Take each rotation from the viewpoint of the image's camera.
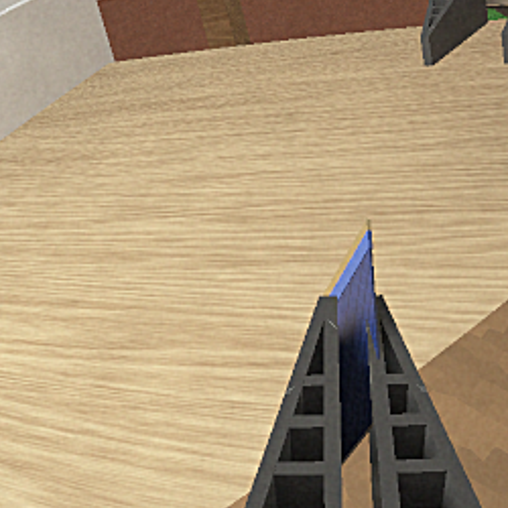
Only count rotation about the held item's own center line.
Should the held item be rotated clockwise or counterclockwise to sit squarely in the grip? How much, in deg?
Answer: 24° counterclockwise
